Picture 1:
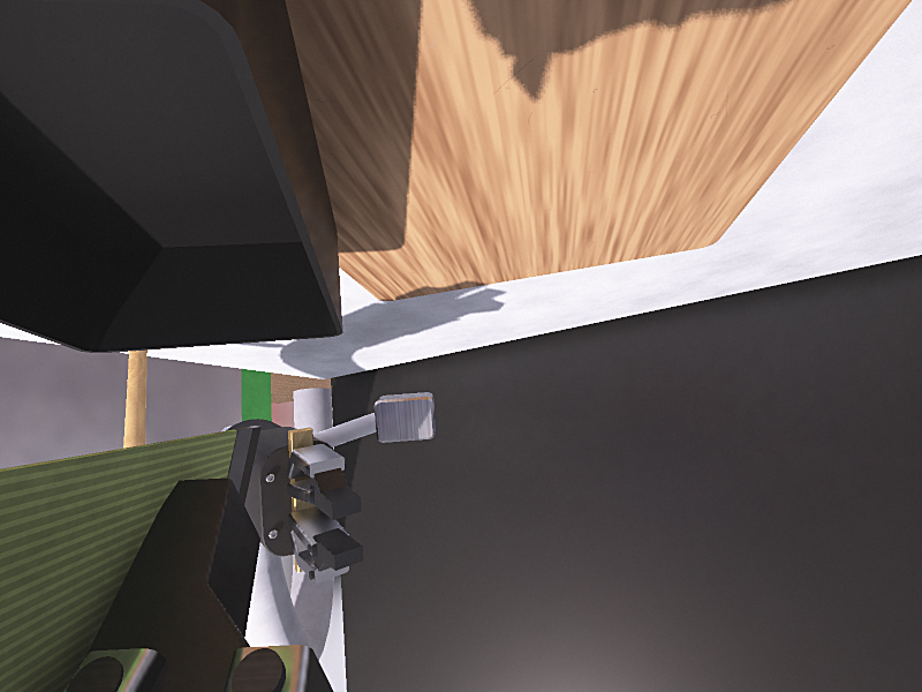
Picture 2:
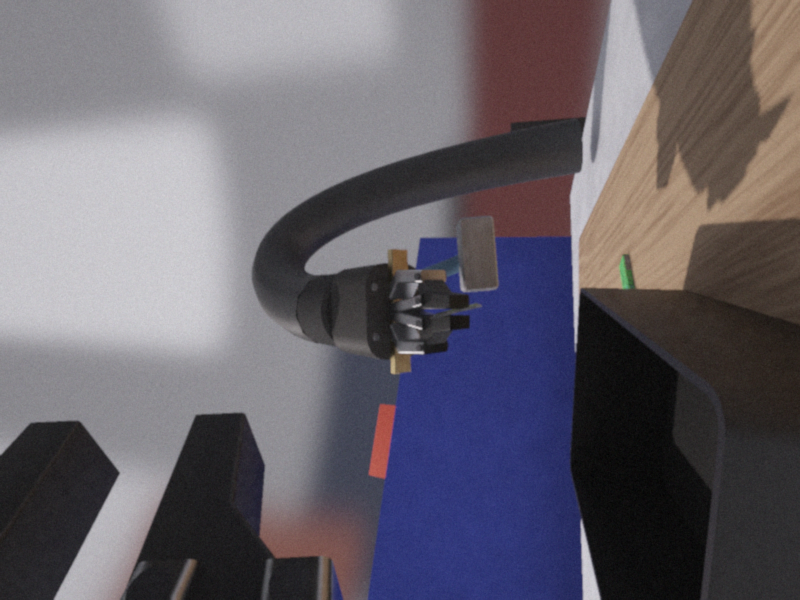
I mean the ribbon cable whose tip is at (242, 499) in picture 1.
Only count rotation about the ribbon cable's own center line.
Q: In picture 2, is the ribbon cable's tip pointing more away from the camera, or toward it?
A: toward
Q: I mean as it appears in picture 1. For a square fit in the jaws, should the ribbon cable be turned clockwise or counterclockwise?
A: counterclockwise
